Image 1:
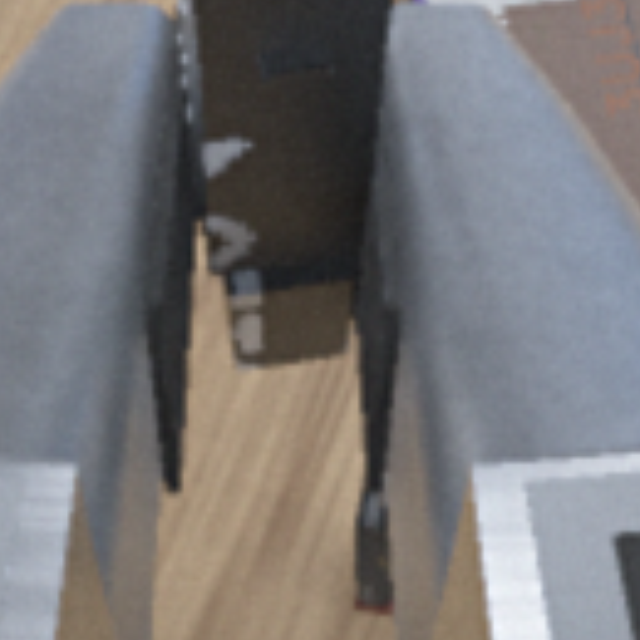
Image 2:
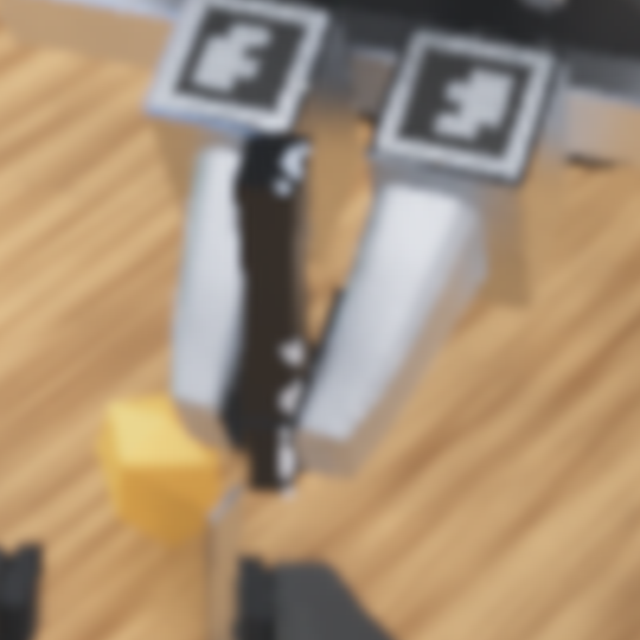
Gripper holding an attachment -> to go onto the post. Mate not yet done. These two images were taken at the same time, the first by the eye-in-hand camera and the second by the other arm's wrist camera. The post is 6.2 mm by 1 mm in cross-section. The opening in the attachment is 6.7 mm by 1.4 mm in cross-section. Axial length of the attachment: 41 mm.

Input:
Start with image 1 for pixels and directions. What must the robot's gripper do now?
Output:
Tilt the attachment's upper end 3.7° to the left, pivoting on its leading end. Twist it 21.0° clockwise, as seen from its upper end. Shift the attachment 6.3 mm to the right and 1.5 mm nearer to the camera. Then push it straight on.
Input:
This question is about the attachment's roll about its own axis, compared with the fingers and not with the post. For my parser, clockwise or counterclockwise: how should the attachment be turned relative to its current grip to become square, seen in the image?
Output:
clockwise
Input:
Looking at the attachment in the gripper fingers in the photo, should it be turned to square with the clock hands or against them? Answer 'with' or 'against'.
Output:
with
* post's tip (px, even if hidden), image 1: (403, 355)
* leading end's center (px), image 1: (273, 263)
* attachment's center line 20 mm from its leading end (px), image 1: (273, 41)
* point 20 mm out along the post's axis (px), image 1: (416, 208)
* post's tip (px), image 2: (225, 502)
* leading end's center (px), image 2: (278, 460)
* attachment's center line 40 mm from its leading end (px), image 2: (271, 168)
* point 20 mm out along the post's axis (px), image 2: (230, 378)
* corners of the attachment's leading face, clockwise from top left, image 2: (263, 423), (311, 428), (294, 498), (245, 492)
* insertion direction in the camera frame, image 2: [-0.05, 0.73, 0.69]
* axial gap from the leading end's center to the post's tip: 11.1 mm
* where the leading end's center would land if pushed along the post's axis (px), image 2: (274, 527)
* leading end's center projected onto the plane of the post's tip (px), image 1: (286, 336)
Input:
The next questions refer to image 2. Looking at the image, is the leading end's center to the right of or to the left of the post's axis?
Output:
right
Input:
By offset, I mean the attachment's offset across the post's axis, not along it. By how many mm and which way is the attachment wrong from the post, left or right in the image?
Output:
5.6 mm right
